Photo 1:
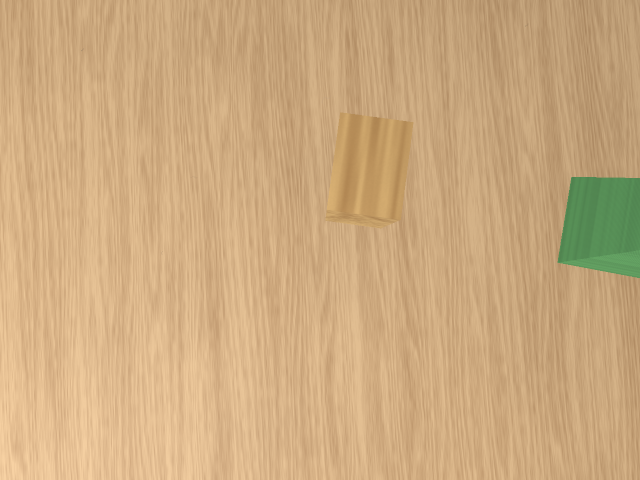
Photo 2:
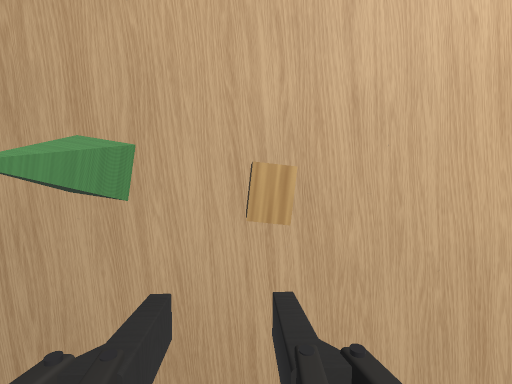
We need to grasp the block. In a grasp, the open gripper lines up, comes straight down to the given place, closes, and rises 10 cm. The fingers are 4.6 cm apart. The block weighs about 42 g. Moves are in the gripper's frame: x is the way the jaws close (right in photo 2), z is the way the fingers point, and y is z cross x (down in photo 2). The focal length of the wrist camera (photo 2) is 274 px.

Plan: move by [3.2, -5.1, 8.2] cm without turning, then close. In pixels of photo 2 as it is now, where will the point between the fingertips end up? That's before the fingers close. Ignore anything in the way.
[273, 193]

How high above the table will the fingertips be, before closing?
4.2 cm

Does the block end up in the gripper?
Yes.
